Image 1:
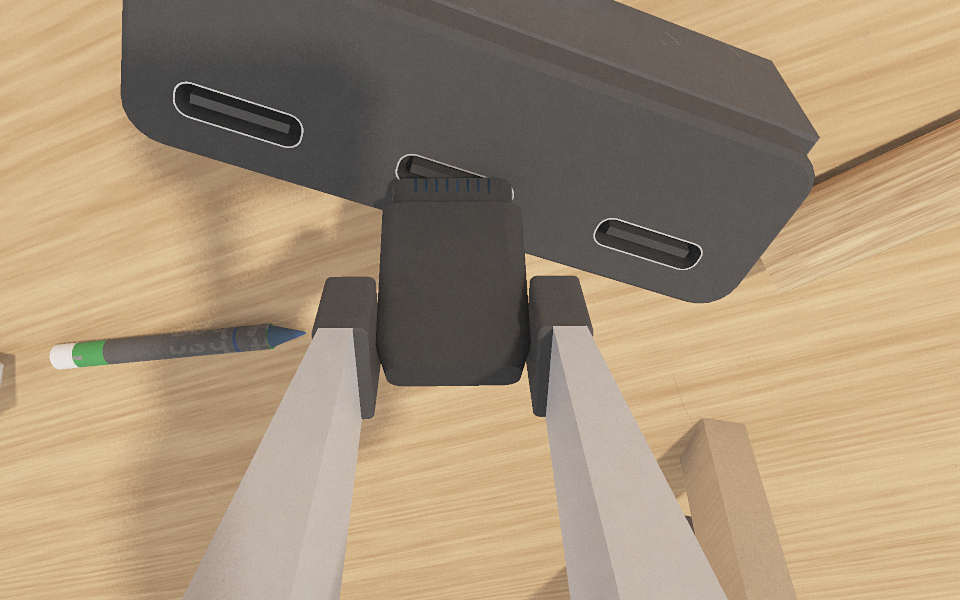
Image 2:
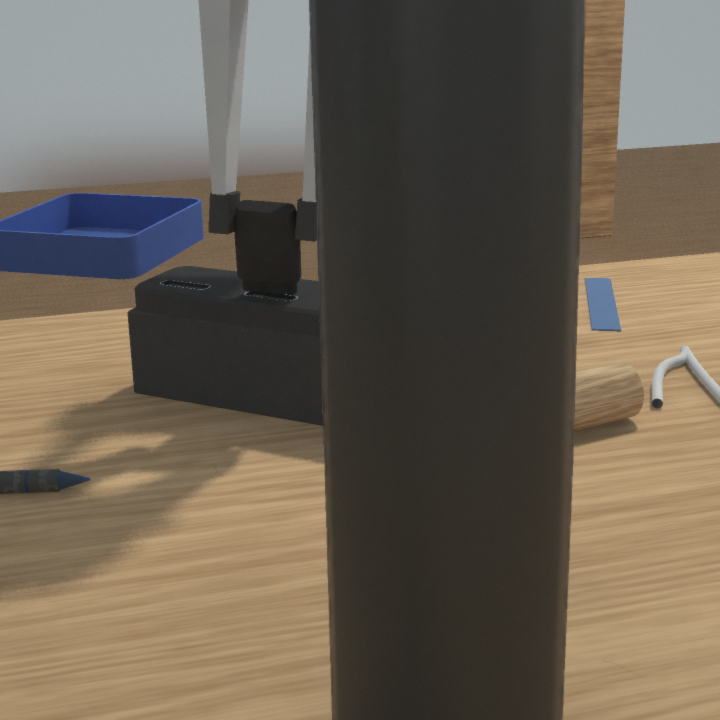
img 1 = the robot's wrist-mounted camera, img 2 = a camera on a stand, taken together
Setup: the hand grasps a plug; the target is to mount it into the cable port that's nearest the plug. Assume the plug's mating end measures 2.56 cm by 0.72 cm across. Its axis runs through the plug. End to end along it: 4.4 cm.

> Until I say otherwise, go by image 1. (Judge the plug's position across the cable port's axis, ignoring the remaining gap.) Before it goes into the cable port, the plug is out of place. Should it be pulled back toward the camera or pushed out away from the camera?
Pushed out

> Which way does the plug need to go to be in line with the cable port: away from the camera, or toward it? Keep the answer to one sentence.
It needs to go away from the camera.

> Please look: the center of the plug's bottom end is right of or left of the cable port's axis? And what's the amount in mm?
left, 0.5 mm

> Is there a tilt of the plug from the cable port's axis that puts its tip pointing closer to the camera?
yes

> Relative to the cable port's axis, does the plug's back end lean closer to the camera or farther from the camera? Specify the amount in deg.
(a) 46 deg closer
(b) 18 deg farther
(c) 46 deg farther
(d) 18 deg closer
b

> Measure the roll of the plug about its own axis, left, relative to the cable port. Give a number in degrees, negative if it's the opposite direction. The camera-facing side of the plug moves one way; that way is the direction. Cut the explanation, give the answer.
+18

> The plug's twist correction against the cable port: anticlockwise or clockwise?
The twist correction is clockwise.

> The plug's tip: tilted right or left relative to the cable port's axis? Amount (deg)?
left, 5 deg

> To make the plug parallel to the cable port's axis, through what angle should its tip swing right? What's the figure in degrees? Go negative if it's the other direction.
+5
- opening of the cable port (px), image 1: (455, 183)
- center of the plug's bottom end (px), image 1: (452, 188)
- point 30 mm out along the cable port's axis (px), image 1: (445, 270)
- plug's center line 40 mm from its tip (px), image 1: (453, 355)
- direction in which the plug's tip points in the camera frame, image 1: [-0.02, -0.87, 0.50]
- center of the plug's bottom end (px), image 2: (270, 289)
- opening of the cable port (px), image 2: (270, 295)
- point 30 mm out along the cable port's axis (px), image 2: (268, 232)
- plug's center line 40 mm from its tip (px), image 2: (266, 215)
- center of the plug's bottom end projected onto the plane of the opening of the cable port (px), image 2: (270, 295)
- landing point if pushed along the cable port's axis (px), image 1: (453, 180)
